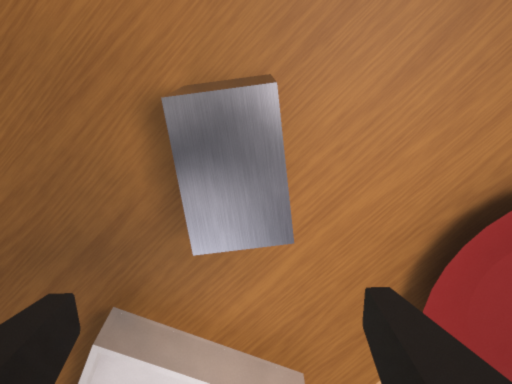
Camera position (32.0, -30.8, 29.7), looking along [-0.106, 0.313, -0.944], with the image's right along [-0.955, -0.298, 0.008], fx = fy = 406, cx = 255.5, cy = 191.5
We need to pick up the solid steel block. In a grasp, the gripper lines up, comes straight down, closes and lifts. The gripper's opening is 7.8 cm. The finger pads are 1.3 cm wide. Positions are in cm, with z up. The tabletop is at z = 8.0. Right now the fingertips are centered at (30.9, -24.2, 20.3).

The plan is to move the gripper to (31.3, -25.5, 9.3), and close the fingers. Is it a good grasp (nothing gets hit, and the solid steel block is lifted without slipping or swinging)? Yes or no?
Yes
